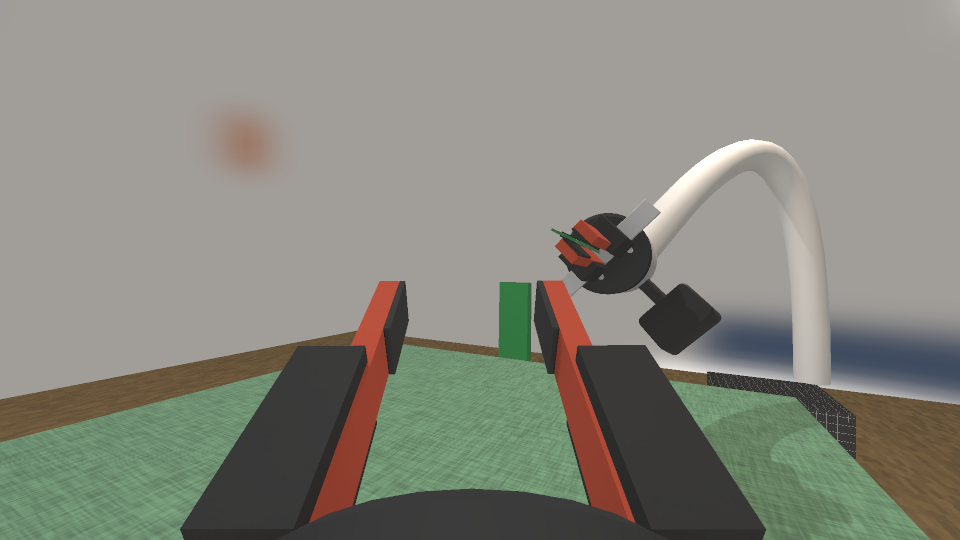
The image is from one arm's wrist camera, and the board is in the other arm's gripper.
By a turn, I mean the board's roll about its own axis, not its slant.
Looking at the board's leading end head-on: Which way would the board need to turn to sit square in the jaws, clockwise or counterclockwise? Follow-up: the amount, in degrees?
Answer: 18.9° clockwise
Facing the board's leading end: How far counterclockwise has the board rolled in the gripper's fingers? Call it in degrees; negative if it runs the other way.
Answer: +18.9
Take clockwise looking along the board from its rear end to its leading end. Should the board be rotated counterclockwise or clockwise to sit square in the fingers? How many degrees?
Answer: 18.9° counterclockwise
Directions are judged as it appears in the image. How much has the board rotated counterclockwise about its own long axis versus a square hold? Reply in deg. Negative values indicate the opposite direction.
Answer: +18.9
